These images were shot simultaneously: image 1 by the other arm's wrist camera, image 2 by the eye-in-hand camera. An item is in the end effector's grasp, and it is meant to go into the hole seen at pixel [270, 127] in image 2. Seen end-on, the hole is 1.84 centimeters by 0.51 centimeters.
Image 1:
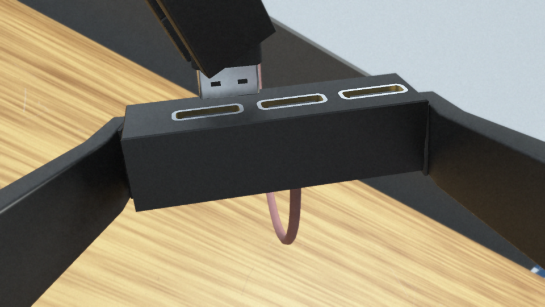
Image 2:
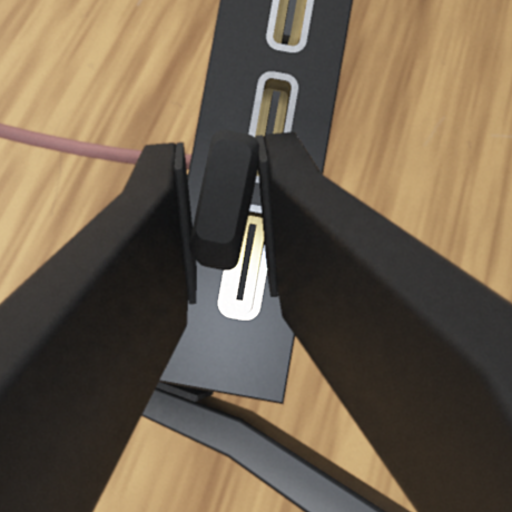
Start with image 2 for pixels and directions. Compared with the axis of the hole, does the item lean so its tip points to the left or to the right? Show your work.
Tip at (228, 216)
30 mm back along its center line: (224, 194)
If it were straight, that would be at (230, 198)
The difference has a component of 6.6 px to the left
At about 6.61 px/mm, that's 6.6 / 6.61 = 1.0 mm
Its rear end leans asin(1.0 / 30) = 2° that way, so its tip points to the right
Answer: Right

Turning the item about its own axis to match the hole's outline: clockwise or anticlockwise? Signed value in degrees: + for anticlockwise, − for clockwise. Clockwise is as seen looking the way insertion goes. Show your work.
Across its tip, its midline runs from (216, 214) to (240, 219)
Matched to the hole, that would run from (215, 214) to (240, 218)
So it's rolled about 1° clockwise
Answer: +1

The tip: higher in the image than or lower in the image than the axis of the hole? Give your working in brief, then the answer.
Tip at (228, 216), hole at (270, 127)
Gap along the axis ≈ 2.7 mm
Pushed straight in, it lands at (227, 218)
Its miss has a component of 90.2 px toward the bottom of the picture
Scale that way ≈ 5.43 px/mm
Offset = 90.2 / 5.43 = 16.6 mm
Answer: Lower

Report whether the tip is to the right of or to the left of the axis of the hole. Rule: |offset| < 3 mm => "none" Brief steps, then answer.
Tip at (228, 216), hole at (270, 127)
Gap along the axis ≈ 2.7 mm
Pushed straight in, it lands at (227, 218)
Its miss has a component of 42.9 px to the left
Scale that way ≈ 5.47 px/mm
Offset = 42.9 / 5.47 = 7.8 mm
Answer: Left

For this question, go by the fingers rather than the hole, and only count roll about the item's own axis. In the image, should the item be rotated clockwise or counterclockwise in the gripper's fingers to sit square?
counterclockwise

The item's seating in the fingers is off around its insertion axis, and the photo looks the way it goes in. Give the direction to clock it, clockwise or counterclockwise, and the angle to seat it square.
counterclockwise, 17°

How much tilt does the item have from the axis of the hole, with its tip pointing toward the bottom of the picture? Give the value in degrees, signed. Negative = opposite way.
+1

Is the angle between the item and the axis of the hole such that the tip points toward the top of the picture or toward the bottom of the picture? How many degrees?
Down, 1°
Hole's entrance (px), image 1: (292, 101)
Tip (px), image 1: (229, 94)
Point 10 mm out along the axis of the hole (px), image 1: (290, 69)
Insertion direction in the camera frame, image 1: [0.06, 0.88, 0.47]
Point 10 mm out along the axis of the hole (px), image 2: (273, 117)
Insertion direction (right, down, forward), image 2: [-0.01, 0.09, 1.00]
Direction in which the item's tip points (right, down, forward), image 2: [0.02, 0.10, 0.99]
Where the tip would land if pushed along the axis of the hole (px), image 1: (230, 102)
